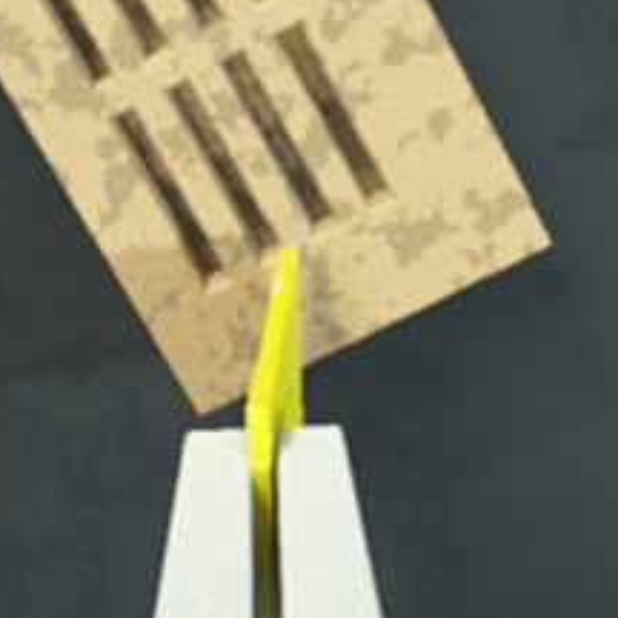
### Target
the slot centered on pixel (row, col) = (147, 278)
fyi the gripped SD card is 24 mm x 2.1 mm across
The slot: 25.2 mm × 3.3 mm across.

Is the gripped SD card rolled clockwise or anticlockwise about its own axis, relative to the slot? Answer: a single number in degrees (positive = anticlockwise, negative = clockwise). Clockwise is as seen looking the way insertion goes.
-27
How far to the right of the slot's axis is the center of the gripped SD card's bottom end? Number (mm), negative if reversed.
2
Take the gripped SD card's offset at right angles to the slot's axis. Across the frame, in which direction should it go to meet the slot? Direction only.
left
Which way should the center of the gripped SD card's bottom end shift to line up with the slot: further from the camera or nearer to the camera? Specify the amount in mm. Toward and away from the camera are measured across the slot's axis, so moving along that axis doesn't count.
23 mm nearer
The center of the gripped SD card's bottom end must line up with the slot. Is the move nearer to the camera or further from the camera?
Nearer
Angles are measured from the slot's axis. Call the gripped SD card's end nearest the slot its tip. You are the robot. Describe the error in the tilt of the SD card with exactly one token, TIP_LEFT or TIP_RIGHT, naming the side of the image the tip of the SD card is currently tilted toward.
TIP_RIGHT
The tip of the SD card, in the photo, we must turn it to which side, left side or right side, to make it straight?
left
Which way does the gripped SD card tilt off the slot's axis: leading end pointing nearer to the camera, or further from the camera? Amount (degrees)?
3 deg nearer
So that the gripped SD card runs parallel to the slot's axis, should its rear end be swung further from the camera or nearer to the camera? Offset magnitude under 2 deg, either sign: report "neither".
Nearer
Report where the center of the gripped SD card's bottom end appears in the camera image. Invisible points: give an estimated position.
[291, 335]
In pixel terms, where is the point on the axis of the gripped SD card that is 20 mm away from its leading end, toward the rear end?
[274, 439]
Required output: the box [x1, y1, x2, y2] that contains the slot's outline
[218, 53, 338, 238]
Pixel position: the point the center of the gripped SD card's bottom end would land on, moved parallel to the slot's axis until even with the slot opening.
[291, 322]
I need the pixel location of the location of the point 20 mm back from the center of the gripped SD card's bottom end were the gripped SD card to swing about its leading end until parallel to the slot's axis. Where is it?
[292, 432]
